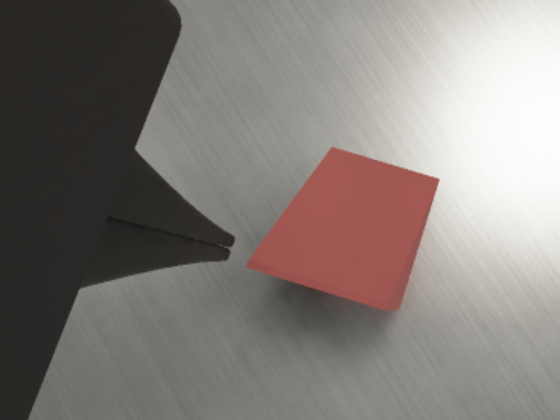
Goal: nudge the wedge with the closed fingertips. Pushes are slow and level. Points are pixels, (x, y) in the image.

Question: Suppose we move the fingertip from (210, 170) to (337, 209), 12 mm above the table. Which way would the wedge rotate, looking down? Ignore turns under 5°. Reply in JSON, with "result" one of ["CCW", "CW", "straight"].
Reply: {"result": "CW"}
